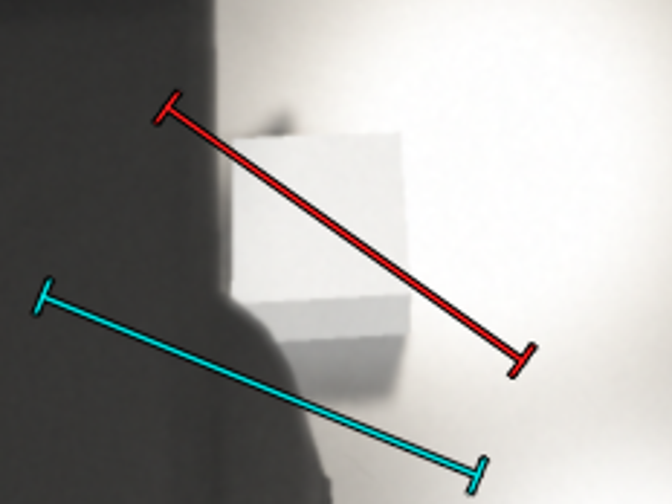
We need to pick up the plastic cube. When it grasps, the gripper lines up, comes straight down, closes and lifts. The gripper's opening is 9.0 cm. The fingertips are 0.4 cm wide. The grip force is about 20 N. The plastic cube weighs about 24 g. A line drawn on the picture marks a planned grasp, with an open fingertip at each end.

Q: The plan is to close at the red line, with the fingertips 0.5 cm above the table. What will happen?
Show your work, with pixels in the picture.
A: Open fingertips: [167, 107] and [522, 360]
Way in: clear.
The fingers overlap it by 2.6 cm from their tips.
They meet a corner or a slope.
That's too steep for friction to hold.
Answer: It slips out as the fingers close.
